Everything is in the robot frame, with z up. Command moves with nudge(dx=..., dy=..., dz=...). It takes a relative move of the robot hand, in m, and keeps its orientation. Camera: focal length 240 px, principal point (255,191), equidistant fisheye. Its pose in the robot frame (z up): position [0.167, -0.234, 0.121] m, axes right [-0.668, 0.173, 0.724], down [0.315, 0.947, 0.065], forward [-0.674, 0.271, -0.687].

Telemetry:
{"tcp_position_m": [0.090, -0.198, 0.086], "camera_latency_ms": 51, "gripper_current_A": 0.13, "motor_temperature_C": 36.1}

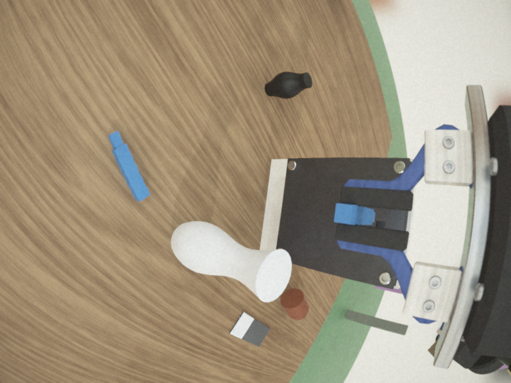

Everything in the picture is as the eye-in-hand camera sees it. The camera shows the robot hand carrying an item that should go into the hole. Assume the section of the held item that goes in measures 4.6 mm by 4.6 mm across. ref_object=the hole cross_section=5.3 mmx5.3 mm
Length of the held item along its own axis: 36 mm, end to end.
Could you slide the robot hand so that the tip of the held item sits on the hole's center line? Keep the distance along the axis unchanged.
nudge(dx=0.002, dy=0.004, dz=0.002)
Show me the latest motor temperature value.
36.1 C
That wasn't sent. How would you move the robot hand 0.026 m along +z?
nudge(dx=0.000, dy=0.000, dz=0.026)
